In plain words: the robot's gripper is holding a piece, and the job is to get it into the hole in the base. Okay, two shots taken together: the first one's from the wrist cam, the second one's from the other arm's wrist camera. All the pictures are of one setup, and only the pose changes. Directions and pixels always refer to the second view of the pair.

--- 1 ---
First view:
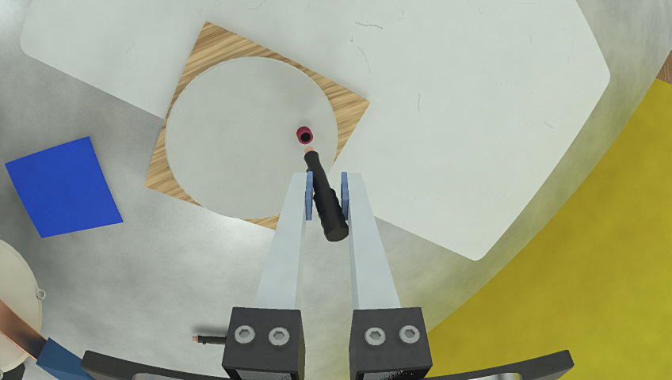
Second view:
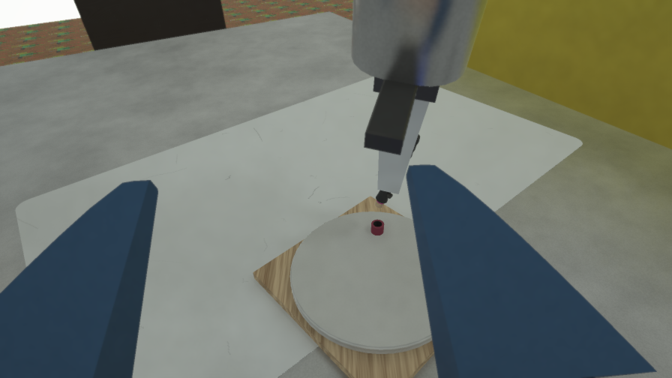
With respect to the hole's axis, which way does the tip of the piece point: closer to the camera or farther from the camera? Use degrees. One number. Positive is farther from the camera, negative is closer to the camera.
1.0
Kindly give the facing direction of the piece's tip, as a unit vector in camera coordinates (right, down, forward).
[-0.25, 0.73, 0.64]

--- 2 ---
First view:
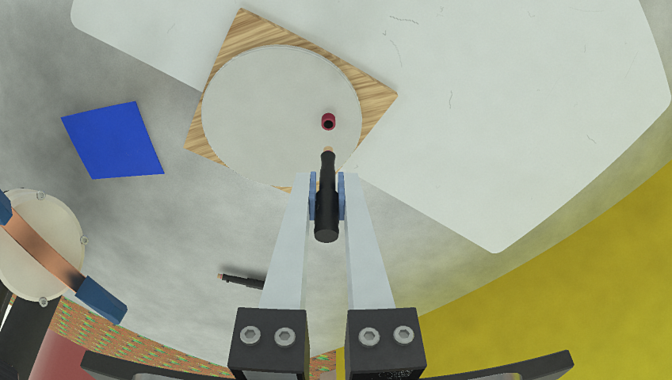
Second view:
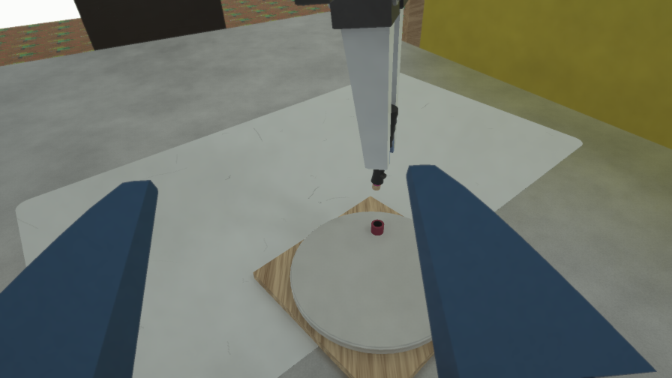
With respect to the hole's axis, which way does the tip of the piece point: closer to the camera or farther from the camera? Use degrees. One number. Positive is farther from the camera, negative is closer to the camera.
1.6
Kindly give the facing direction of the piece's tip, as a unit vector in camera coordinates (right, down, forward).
[-0.05, 0.76, 0.65]

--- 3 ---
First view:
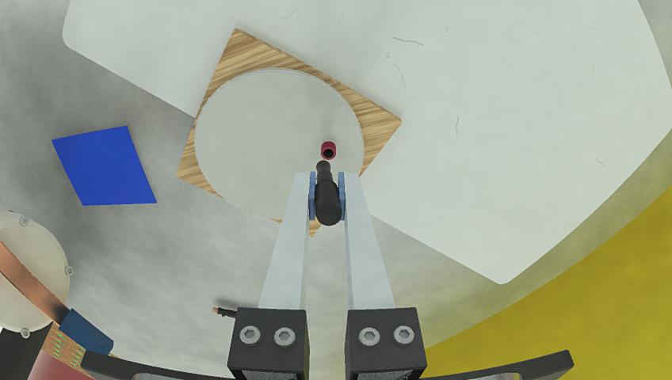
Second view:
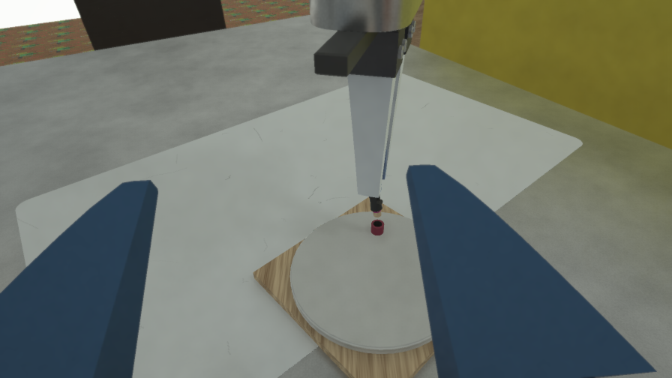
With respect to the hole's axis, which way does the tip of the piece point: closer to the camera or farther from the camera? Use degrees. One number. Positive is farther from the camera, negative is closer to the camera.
-5.0
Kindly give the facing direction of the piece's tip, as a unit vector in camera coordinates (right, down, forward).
[0.19, 0.83, 0.52]

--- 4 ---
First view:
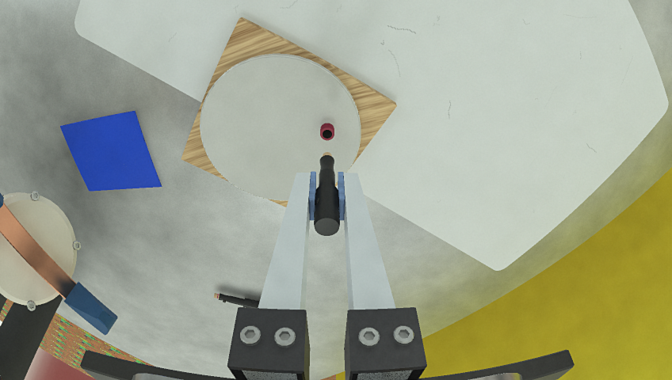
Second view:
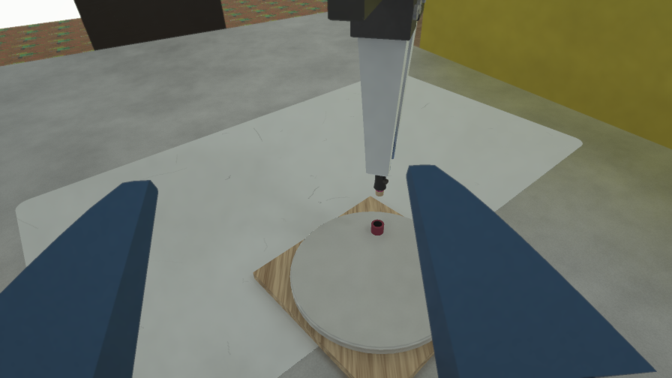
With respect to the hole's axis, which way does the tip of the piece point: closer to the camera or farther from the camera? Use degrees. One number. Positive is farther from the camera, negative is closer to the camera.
0.0
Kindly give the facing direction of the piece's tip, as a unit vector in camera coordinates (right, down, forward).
[0.03, 0.79, 0.62]

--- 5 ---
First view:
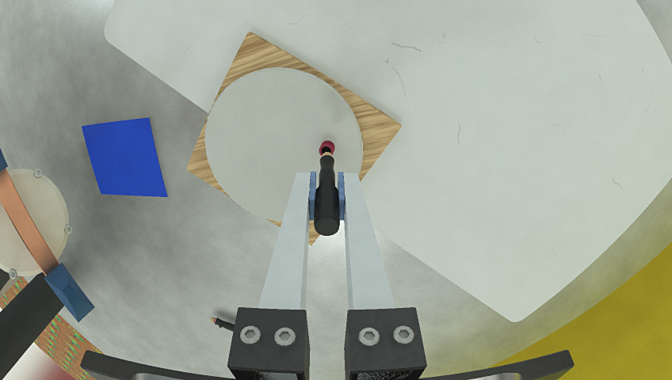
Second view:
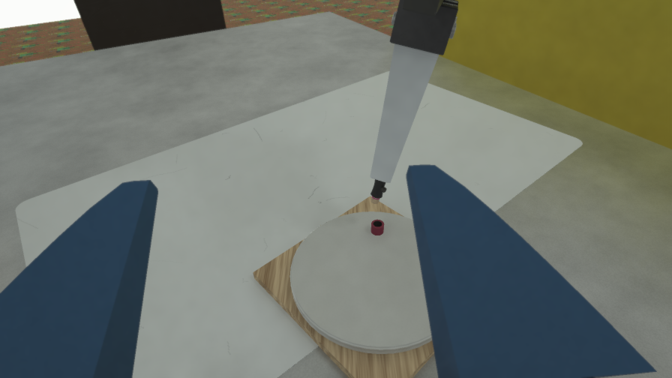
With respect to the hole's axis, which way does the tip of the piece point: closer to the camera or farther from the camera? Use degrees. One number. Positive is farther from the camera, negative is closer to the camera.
-6.3
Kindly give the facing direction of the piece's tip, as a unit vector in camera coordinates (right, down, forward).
[-0.17, 0.82, 0.54]

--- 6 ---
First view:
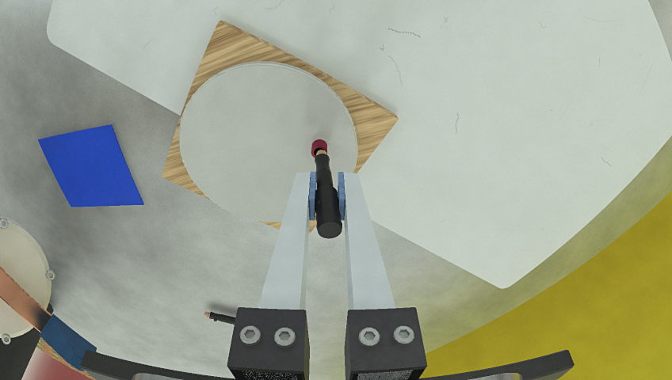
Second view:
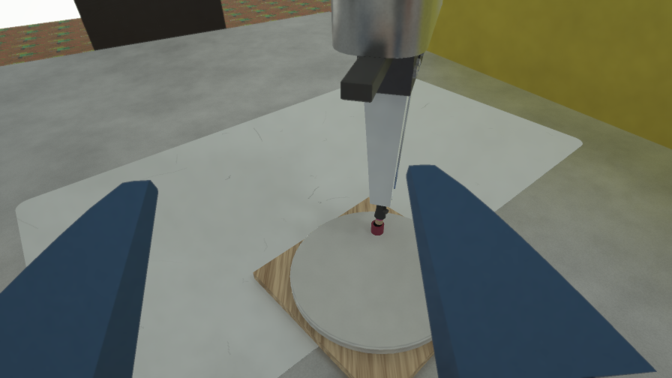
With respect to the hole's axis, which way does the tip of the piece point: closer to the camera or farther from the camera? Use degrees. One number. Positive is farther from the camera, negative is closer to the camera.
-3.8
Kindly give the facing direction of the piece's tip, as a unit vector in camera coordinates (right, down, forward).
[-0.06, 0.82, 0.57]
